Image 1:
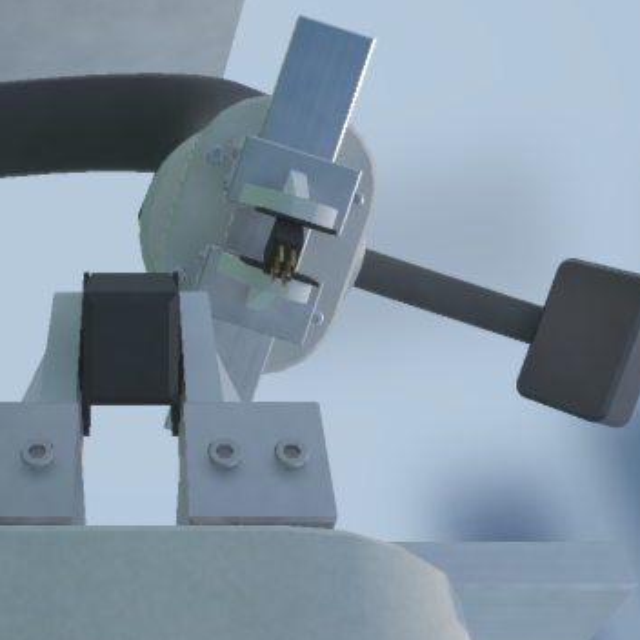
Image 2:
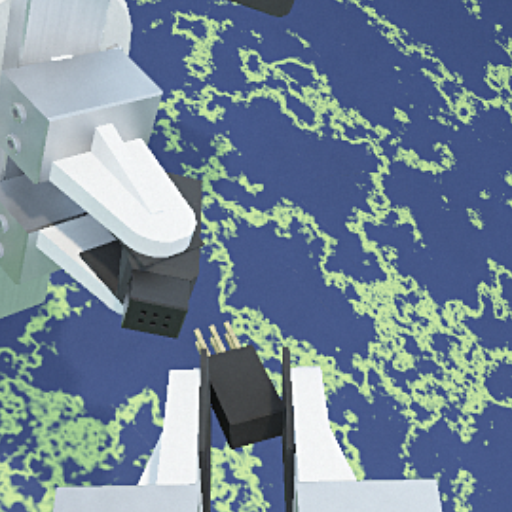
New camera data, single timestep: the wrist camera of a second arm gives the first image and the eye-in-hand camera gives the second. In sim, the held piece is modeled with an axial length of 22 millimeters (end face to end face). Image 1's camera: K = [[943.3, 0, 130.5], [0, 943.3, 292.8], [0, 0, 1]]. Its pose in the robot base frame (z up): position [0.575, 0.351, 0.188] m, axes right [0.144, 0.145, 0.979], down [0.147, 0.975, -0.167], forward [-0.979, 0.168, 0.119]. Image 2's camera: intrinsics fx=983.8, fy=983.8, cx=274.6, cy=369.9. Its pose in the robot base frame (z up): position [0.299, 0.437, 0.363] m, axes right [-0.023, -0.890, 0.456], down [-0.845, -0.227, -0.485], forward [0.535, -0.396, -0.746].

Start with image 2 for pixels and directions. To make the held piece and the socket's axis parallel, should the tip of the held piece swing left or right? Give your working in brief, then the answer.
Tip at (211, 333)
20 mm back along its center line: (253, 419)
If it were straight, that would be at (209, 430)
The difference has a component of 42.8 px right
At about 6.69 px/mm, that's 42.8 / 6.69 = 6.4 mm
Its tail end leans asin(6.4 / 20) = 19° that way, so its tip points left
So: Right

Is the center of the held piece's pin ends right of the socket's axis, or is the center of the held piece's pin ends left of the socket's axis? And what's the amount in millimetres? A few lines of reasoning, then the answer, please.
Tip at (211, 333), socket at (154, 319)
Gap along the axis ≈ 30.6 mm
Pushed straight in, it lands at (214, 211)
Its miss has a component of 54.1 px right
Scale that way ≈ 5.18 px/mm
Offset = 54.1 / 5.18 = 10.4 mm
So: 10.4 mm right

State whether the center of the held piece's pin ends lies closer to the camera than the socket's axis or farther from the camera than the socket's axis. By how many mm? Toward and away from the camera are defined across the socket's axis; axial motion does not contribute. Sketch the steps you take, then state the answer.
Tip at (211, 333), socket at (154, 319)
Gap along the axis ≈ 30.6 mm
Pushed straight in, it lands at (214, 211)
Its miss has a component of 111.6 px closer to the camera
Scale that way ≈ 3.78 px/mm
Offset = 111.6 / 3.78 = 29.5 mm
So: 29.5 mm closer

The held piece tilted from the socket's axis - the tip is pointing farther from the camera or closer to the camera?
Farther

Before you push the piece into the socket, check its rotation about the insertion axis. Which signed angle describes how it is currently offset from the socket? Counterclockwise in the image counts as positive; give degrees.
+18°
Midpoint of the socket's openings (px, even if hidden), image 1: (131, 310)
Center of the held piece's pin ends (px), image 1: (282, 273)
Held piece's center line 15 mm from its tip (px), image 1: (283, 247)
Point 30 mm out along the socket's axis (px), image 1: (131, 293)
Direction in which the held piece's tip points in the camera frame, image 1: [-0.15, 0.39, -0.91]
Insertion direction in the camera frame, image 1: [0.00, 0.10, -0.99]
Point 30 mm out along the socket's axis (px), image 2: (145, 436)
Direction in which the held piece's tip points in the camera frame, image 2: [-0.35, -0.67, 0.65]
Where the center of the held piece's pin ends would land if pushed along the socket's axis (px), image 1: (311, 287)
